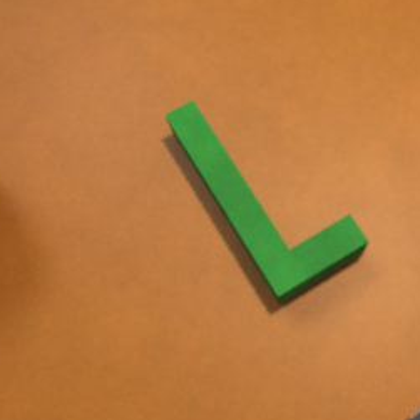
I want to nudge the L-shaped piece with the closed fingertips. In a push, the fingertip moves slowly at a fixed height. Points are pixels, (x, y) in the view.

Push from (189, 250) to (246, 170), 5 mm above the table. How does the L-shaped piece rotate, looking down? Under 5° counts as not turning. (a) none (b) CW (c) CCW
b
